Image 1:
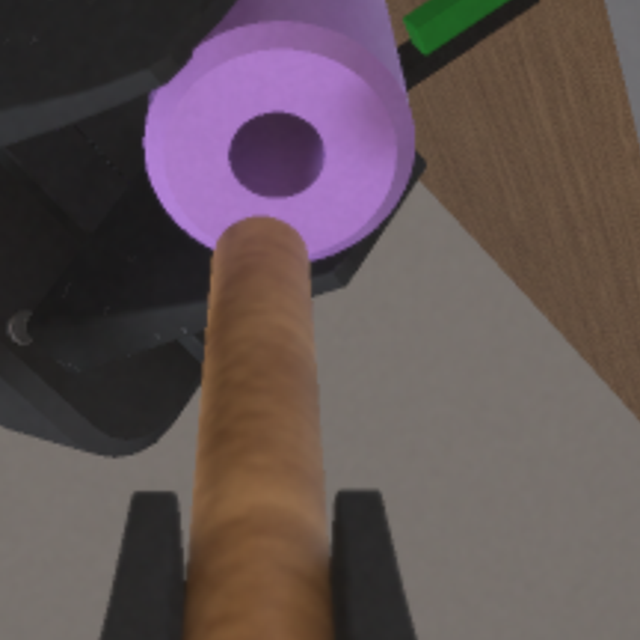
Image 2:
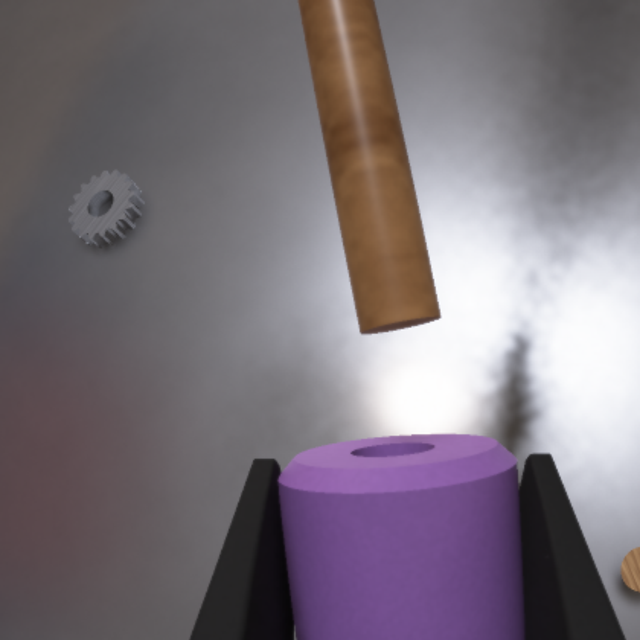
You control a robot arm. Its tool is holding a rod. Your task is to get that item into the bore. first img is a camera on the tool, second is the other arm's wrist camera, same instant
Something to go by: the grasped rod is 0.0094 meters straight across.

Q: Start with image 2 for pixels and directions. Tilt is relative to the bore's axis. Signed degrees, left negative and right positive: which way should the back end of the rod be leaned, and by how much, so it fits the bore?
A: +7°

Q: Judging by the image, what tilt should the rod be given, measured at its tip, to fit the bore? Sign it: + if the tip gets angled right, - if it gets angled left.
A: -7°

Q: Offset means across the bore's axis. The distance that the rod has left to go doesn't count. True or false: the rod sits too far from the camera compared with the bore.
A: False

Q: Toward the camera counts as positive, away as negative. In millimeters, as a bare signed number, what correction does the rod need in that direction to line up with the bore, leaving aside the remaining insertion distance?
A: -3.9

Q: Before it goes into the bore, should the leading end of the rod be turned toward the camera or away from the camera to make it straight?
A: away

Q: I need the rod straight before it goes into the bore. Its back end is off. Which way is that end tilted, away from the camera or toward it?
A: Away from the camera.

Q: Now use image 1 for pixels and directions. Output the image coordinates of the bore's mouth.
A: [276, 155]

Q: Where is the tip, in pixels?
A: [260, 261]

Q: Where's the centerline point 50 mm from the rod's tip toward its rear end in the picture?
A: [258, 555]

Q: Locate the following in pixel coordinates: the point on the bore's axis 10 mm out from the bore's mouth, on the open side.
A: [278, 202]

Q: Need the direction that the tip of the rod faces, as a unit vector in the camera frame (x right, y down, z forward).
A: [-0.01, -0.43, 0.90]

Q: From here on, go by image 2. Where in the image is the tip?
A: [401, 325]

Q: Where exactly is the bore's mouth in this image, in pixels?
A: [392, 449]

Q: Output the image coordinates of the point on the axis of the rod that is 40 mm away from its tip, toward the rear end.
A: [338, 15]

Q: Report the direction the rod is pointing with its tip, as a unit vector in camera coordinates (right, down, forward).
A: [0.20, 0.98, -0.02]

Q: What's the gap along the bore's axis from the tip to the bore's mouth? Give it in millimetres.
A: 14.6 mm

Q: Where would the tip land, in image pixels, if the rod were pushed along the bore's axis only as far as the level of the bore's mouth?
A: [410, 453]

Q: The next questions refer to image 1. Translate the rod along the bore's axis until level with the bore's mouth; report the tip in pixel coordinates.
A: [259, 189]
